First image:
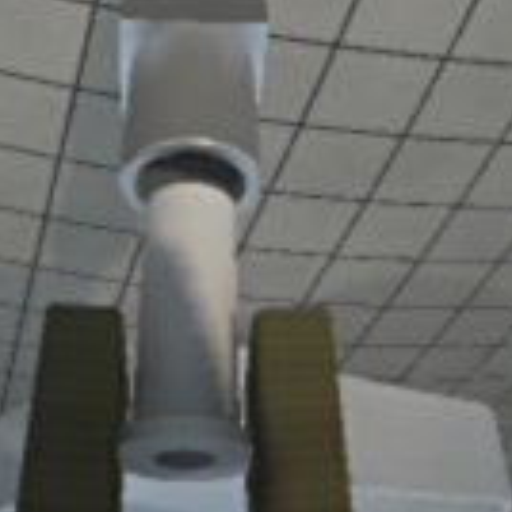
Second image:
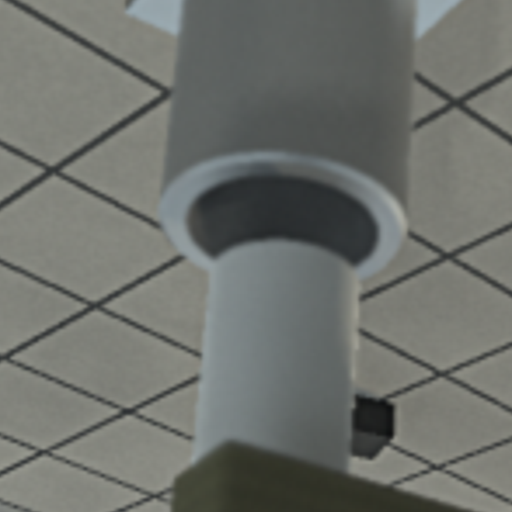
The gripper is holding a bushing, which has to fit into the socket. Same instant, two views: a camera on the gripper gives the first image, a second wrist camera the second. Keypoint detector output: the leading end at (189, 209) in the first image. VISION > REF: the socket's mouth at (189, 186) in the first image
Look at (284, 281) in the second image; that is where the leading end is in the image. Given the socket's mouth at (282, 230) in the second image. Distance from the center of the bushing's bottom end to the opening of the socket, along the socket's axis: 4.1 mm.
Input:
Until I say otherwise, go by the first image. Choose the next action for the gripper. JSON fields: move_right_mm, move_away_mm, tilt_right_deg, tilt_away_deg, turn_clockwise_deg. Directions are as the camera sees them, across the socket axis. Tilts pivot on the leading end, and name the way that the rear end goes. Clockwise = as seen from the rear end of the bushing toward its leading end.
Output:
{"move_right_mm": 0.0, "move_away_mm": 0.5, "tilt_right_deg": 0, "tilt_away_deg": 0, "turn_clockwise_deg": 0}
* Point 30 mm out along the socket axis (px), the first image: (186, 399)
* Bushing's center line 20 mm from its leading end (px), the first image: (187, 350)
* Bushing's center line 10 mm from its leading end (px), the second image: (275, 407)
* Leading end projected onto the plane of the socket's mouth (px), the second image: (288, 232)
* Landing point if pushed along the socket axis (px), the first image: (190, 184)
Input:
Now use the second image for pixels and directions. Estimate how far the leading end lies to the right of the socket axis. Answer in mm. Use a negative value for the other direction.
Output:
+0.4
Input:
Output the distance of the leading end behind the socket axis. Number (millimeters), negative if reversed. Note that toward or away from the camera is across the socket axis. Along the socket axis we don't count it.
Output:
+0.2
